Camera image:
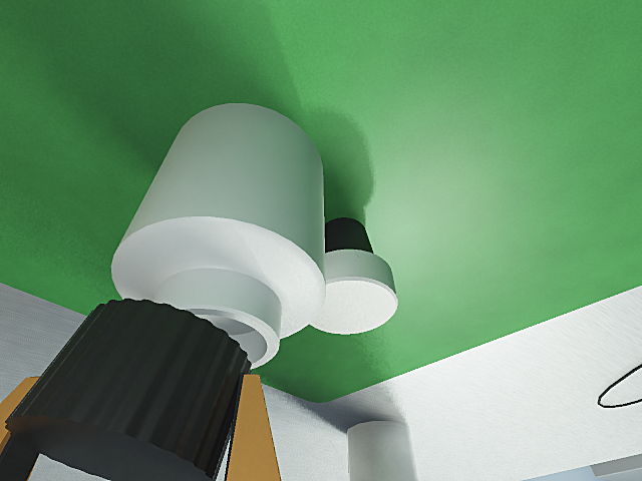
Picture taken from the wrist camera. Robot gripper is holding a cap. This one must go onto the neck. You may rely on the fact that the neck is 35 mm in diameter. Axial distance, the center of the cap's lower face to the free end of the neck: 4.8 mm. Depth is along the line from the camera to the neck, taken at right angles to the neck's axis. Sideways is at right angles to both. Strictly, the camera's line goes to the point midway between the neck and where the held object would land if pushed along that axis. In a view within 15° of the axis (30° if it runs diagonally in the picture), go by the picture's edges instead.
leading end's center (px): (172, 351)
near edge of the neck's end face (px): (223, 311)
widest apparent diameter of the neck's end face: 133 px
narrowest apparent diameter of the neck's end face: 63 px
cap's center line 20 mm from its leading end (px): (125, 439)
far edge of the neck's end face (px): (203, 371)
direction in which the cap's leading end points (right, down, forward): [0.15, -0.66, 0.73]
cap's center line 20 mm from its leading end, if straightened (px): (144, 442)
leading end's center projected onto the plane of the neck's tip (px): (177, 333)
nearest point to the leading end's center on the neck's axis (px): (208, 362)

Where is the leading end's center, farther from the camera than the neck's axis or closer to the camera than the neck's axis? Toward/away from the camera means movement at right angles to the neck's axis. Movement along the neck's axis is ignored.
closer

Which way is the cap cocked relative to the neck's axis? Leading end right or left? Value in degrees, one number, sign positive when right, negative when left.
11

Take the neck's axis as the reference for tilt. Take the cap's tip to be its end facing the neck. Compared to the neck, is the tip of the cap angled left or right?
Right.

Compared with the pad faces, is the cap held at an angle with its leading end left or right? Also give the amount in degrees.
right, 10°
